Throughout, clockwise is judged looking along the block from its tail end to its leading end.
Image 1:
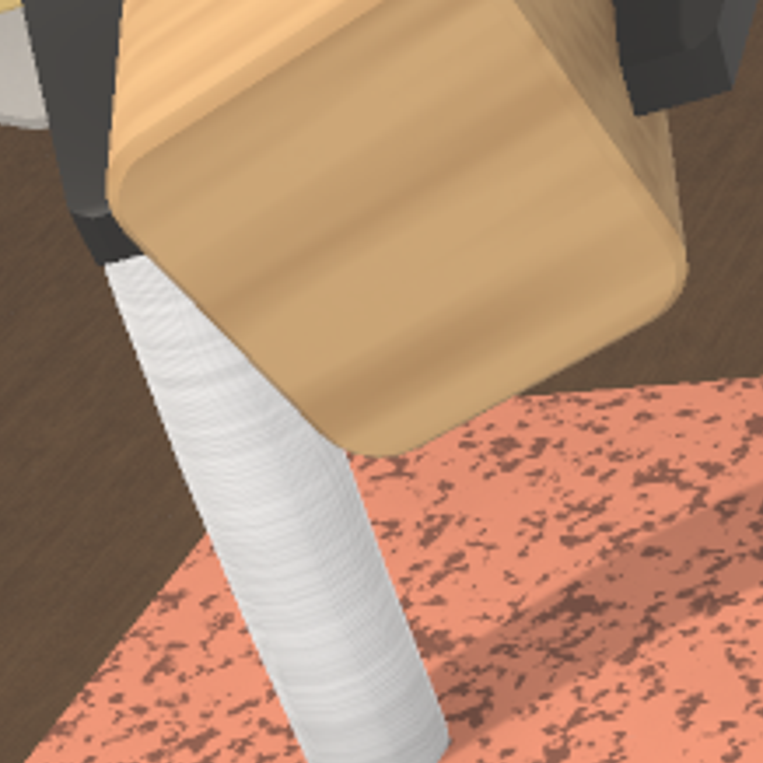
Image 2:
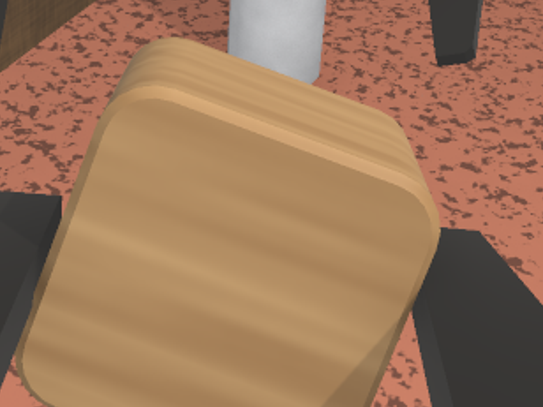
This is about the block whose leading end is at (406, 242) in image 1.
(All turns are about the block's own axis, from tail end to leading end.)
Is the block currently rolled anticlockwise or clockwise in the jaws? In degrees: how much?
clockwise, 16 deg
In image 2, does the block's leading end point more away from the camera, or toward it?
away
